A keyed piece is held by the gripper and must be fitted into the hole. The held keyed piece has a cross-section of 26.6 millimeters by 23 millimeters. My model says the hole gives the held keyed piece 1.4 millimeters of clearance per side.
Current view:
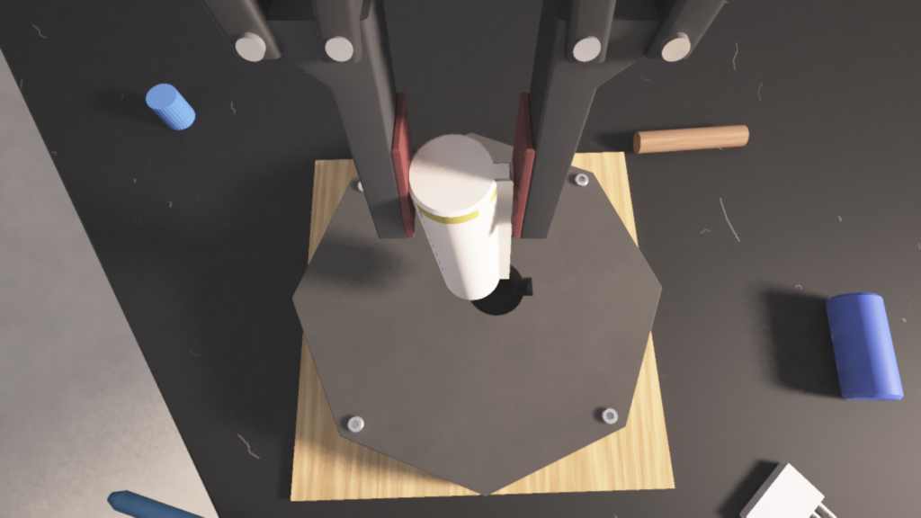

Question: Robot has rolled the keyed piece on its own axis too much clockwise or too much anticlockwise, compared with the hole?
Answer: clockwise
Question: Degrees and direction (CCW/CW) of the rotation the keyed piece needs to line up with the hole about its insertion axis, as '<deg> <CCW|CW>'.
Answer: 2 CCW
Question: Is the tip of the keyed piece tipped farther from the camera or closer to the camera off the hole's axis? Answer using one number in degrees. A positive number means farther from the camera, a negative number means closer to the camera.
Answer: 1
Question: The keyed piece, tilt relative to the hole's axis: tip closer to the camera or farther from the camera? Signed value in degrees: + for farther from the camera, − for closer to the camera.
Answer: 1
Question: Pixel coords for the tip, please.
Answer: (471, 273)
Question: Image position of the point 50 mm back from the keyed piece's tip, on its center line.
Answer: (462, 228)
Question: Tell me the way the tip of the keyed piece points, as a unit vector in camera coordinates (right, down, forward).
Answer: [0.07, 0.31, 0.95]
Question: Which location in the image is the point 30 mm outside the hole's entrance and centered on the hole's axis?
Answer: (500, 267)
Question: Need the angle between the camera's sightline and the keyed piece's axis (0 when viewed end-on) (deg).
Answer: 17°
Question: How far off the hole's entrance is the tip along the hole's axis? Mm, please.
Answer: 19.9 mm
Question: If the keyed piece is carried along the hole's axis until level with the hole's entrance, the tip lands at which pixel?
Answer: (471, 286)
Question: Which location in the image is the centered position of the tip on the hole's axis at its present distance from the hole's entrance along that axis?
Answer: (498, 274)
